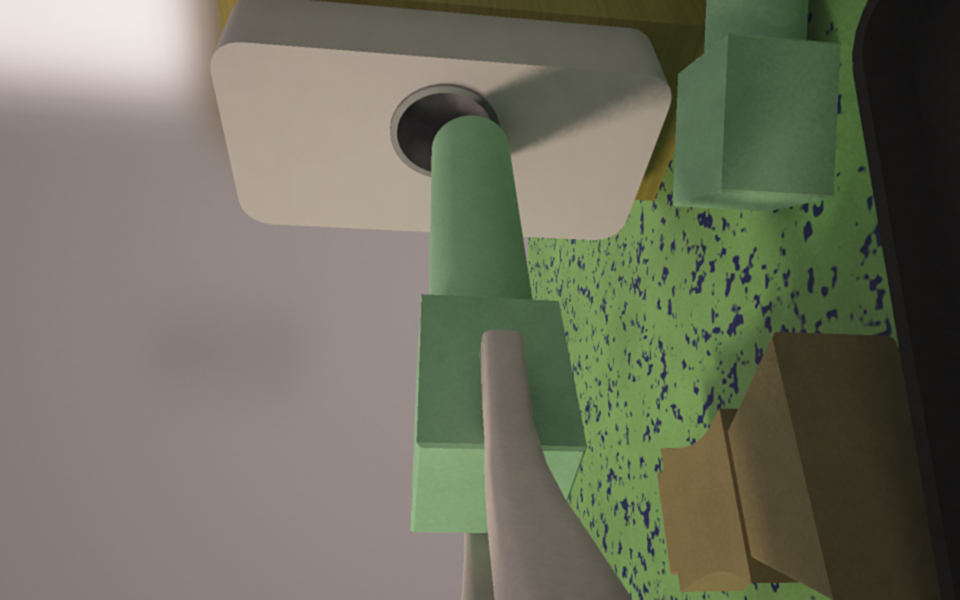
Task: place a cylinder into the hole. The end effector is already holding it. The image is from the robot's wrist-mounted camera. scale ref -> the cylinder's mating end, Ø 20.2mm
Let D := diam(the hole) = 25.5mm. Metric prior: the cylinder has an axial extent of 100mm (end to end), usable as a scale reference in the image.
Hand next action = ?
Tilt the cylinder's back end 7° further from the camera, pivoting on its tip. Shift the cylinder 6.5 mm to the left. Then guide it straight in.
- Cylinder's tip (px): [470, 151]
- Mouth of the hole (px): [445, 135]
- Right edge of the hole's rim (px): [493, 134]
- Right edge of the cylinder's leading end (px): [509, 150]
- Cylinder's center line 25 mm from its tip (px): [474, 206]
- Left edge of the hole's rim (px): [397, 137]
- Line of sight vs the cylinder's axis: 30°
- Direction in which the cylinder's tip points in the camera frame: [-0.04, -0.67, 0.74]
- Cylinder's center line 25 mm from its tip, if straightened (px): [474, 217]
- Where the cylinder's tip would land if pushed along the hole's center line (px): [470, 138]
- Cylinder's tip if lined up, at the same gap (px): [445, 149]
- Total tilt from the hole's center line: 7°
